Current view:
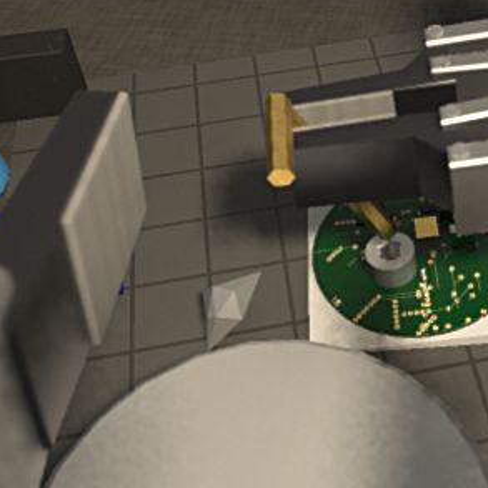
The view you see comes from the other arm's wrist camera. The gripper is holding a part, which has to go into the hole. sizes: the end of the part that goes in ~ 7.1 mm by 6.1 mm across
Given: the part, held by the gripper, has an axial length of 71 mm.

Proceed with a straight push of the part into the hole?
Not yet. Tilt the part's back end 21° to the right and 5° away from the viewer, pivoting on its tip. Move the part 0.6 mm to the left and 0.8 mm toward the viewer. Then push it straight in.

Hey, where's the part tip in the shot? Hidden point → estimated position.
(388, 232)

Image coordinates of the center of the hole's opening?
(389, 250)

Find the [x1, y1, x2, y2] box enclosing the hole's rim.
[379, 242, 400, 259]

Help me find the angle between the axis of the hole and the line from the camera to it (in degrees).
40°

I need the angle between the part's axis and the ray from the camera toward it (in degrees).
41°

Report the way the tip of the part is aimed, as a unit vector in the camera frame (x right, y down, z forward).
[0.46, 0.53, 0.71]

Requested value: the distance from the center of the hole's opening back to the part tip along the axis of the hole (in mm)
8.3 mm

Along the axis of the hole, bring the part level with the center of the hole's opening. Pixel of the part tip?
(391, 248)

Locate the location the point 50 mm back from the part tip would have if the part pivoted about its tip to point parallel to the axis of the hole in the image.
(369, 119)

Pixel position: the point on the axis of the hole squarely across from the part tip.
(387, 234)
